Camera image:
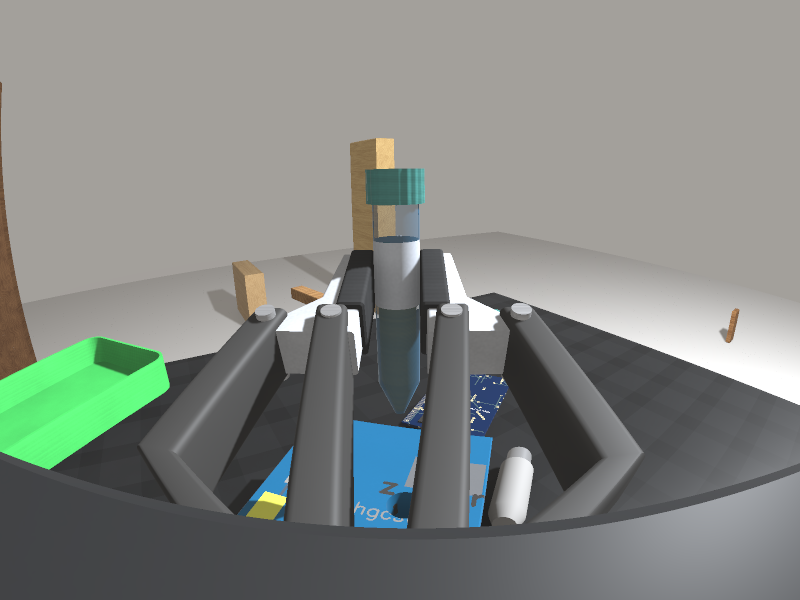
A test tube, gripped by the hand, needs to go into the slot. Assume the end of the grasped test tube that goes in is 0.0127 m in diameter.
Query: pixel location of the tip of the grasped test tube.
(399,411)
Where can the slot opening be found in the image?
(405,504)
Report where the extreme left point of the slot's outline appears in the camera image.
(386,505)
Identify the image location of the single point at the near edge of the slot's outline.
(405,518)
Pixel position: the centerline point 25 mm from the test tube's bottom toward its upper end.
(398,339)
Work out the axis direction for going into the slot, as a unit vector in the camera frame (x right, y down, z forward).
[0.02, 0.95, 0.30]
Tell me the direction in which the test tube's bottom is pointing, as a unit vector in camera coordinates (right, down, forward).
[0.02, 0.95, 0.30]
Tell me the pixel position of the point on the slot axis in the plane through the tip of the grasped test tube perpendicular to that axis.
(403,416)
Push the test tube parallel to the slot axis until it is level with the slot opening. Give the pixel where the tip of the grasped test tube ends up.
(401,499)
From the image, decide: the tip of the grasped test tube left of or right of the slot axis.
Left
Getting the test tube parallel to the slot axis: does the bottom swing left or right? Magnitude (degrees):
0 degrees
